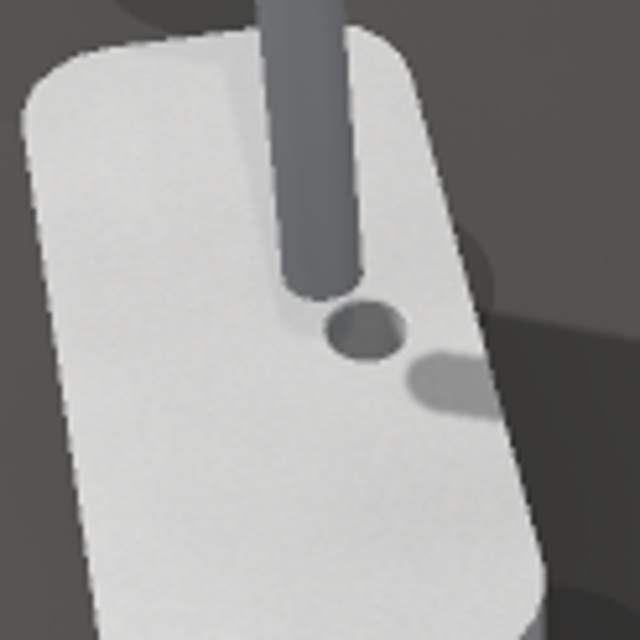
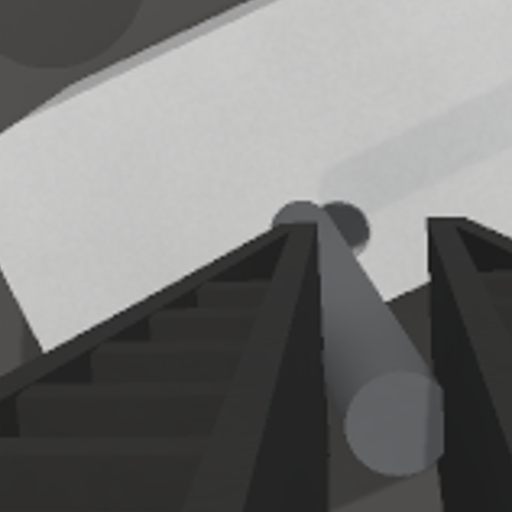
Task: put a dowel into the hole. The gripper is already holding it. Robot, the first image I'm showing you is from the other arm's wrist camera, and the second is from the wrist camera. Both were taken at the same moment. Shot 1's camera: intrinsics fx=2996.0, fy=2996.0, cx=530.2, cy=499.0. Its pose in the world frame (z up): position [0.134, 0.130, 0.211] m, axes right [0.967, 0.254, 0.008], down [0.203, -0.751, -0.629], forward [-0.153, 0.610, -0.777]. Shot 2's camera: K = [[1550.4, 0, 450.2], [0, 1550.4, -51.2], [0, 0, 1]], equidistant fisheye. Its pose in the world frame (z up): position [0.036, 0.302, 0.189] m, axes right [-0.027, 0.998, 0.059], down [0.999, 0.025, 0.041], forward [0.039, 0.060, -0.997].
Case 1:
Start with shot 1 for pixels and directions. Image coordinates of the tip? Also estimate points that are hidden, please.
(322, 275)

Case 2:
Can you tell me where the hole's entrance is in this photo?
(368, 328)

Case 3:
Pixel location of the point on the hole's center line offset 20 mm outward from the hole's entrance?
(360, 167)

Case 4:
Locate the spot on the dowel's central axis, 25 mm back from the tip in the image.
(302, 32)

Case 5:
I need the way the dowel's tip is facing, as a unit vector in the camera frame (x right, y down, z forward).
[0.02, 0.72, 0.69]

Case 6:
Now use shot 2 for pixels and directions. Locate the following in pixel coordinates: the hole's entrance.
(338, 234)

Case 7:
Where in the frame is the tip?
(301, 231)

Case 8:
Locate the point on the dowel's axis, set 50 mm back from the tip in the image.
(356, 338)

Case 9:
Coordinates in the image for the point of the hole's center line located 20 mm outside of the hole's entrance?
(335, 277)

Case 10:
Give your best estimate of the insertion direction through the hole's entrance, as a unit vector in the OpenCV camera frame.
[-0.06, -0.04, 1.00]

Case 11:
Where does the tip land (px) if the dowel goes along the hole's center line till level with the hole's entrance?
(304, 212)

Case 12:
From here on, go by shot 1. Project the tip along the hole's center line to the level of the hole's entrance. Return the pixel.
(328, 354)

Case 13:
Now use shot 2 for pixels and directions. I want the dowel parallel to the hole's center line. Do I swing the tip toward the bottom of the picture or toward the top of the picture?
Up

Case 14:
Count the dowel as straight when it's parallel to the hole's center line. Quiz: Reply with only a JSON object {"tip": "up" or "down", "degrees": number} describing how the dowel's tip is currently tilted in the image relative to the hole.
{"tip": "down", "degrees": 3}

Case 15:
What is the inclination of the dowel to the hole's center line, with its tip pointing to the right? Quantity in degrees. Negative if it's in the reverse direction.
-7

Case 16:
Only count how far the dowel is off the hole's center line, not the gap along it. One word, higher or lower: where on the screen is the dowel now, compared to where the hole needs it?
higher

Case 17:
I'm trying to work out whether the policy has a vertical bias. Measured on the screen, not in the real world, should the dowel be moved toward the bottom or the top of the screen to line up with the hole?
Bottom

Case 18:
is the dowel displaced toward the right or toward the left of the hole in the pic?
toward the left

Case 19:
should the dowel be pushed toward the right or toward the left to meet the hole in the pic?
toward the right

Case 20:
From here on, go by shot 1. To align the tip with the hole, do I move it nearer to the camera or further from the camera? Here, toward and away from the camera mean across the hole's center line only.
Further

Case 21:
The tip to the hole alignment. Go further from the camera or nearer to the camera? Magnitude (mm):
Further, 3 mm

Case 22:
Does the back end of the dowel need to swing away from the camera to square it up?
No

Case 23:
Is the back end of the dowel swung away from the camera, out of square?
Yes
